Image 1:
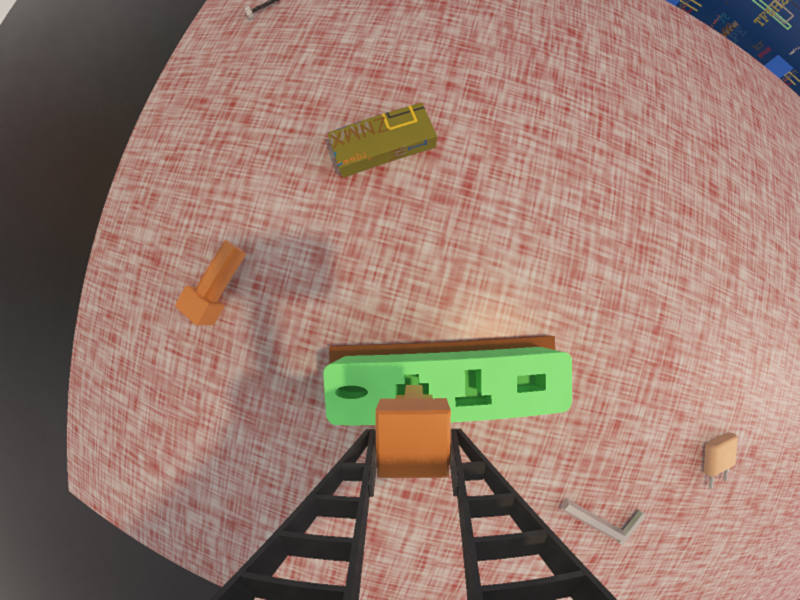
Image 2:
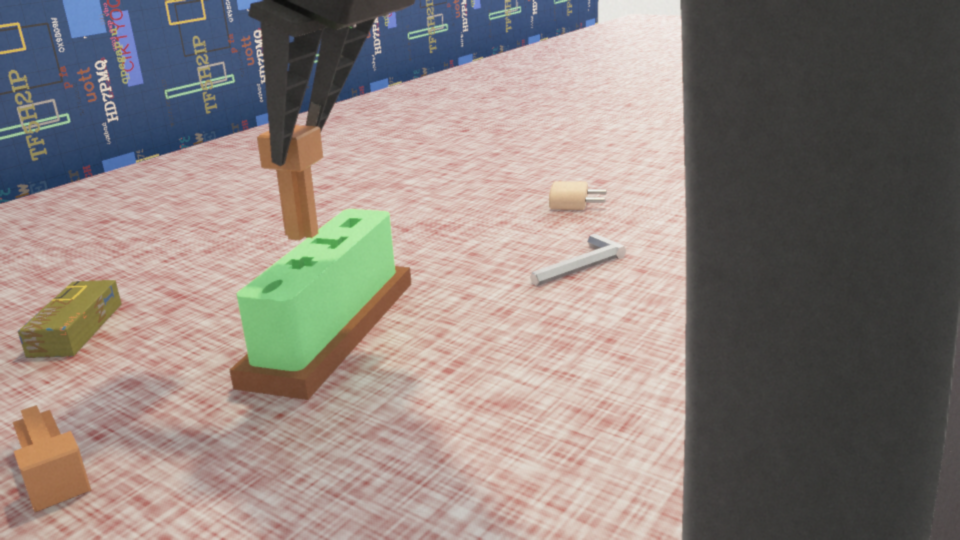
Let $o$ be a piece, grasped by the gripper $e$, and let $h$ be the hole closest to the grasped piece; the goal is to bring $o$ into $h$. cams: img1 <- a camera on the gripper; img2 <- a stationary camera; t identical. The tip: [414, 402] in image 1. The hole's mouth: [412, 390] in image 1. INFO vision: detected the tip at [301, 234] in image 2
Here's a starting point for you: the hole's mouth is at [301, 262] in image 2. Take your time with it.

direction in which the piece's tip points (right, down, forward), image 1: [0.04, 0.03, 1.00]
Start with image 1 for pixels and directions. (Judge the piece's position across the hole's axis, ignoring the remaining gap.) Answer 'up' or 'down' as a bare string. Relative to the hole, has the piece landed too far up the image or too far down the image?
down
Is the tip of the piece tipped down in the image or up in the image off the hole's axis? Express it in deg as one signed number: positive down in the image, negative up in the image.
-1
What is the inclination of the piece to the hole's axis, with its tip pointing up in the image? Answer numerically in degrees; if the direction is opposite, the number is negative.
1
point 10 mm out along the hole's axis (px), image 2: [298, 245]
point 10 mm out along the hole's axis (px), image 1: [412, 394]
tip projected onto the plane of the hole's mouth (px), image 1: [414, 395]
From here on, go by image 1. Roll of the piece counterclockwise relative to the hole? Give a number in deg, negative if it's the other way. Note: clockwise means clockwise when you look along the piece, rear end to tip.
-2
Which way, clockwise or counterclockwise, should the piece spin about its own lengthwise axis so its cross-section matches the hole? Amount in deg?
2° counterclockwise
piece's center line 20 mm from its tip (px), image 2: [297, 198]
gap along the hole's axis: 16.1 mm
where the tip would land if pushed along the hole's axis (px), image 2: [306, 262]
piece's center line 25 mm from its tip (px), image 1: [413, 418]
